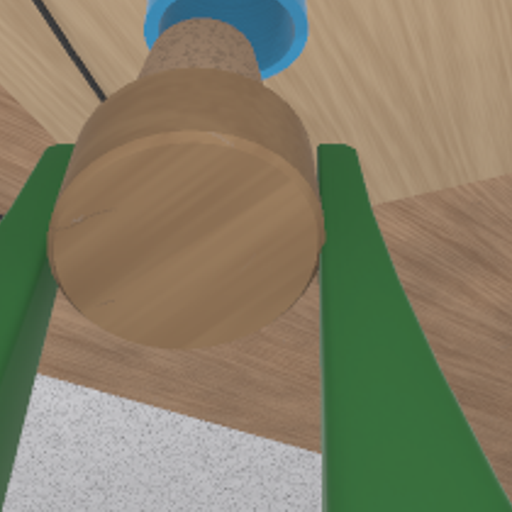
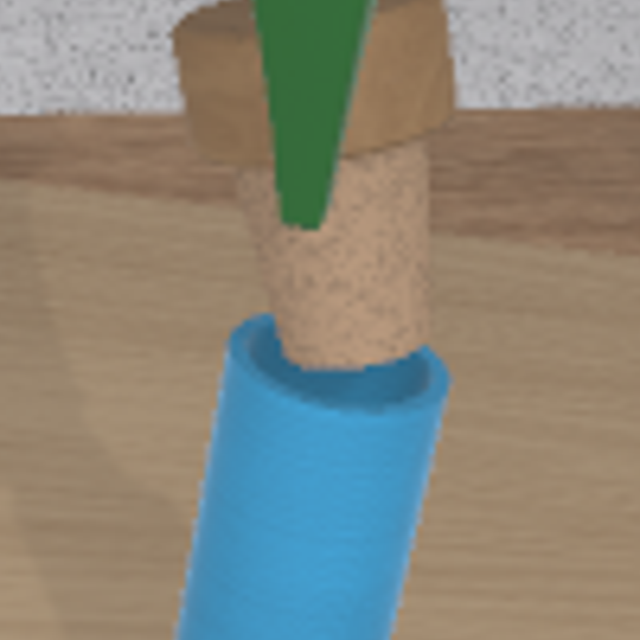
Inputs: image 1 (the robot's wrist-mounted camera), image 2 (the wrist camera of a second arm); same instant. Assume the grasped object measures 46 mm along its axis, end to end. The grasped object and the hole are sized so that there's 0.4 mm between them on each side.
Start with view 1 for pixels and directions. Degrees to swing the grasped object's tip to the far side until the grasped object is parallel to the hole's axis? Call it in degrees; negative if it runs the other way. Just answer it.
-20
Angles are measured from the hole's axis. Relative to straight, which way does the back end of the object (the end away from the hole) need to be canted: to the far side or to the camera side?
Far side
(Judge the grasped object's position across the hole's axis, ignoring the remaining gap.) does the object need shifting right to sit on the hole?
yes
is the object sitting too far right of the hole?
no
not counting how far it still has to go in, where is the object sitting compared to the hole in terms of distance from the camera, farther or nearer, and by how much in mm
farther, 3 mm
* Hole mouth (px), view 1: (227, 34)
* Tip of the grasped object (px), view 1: (202, 66)
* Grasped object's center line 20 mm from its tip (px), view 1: (197, 130)
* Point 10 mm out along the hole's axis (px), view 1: (226, 75)
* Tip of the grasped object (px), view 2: (358, 341)
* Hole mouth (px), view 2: (339, 359)
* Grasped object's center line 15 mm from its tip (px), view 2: (341, 236)
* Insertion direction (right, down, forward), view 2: [-0.18, 0.88, 0.44]
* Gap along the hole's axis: 6 mm
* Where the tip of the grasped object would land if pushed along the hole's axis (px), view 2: (350, 378)
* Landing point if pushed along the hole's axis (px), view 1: (203, 44)
